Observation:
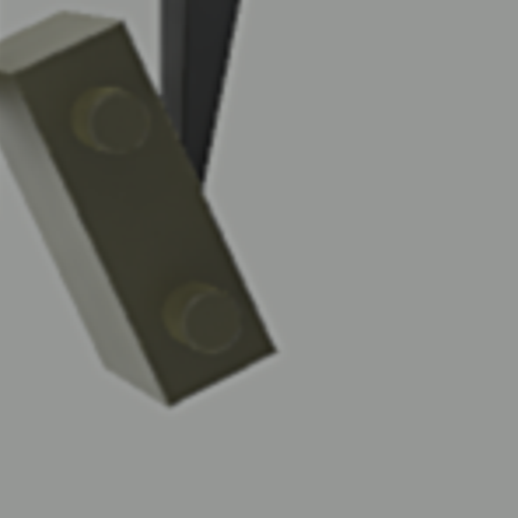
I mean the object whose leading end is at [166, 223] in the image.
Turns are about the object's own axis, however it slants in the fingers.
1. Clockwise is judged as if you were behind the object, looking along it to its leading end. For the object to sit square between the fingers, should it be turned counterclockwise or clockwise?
counterclockwise

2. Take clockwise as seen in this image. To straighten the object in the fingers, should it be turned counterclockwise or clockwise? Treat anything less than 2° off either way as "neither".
clockwise

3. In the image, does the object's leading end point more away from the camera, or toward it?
toward
